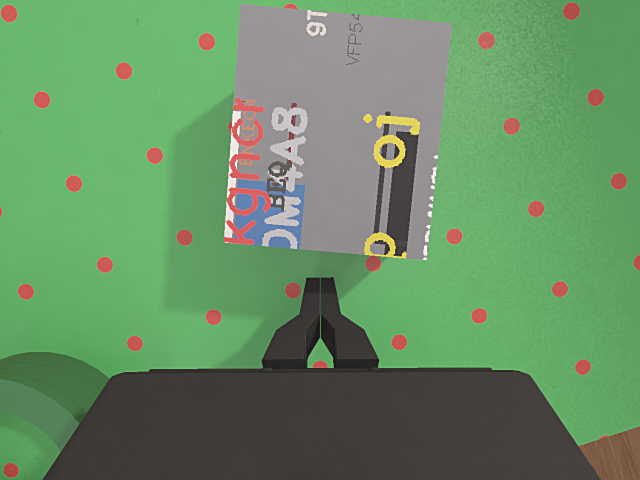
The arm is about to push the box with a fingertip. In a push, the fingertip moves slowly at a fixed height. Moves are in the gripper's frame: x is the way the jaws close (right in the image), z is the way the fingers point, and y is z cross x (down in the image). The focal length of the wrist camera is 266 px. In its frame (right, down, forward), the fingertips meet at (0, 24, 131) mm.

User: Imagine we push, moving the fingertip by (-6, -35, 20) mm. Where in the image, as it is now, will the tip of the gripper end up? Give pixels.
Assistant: (306, 207)

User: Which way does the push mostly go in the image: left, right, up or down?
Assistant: up

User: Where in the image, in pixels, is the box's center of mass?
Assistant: (332, 150)

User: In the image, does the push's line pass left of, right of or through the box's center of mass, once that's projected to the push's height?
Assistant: Left of it

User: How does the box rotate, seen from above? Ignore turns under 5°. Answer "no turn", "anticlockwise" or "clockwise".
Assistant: clockwise

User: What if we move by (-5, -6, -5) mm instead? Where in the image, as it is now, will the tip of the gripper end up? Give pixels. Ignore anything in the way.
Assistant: (309, 287)
